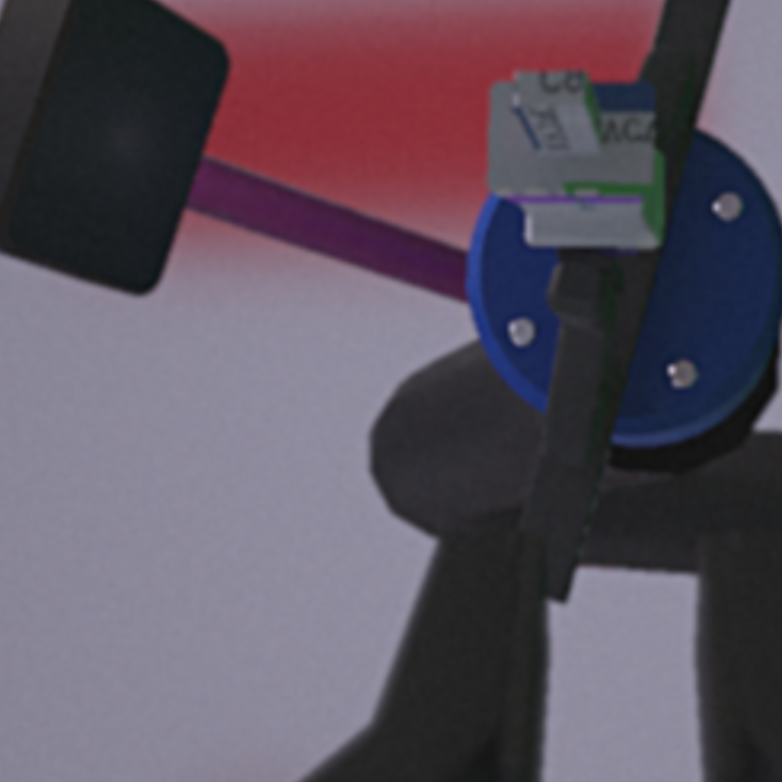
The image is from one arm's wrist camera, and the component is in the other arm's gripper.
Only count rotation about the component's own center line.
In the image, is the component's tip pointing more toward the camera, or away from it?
toward
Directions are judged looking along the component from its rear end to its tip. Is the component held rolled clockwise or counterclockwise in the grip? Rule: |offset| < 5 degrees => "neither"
clockwise
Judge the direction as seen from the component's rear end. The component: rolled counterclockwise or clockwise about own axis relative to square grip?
clockwise
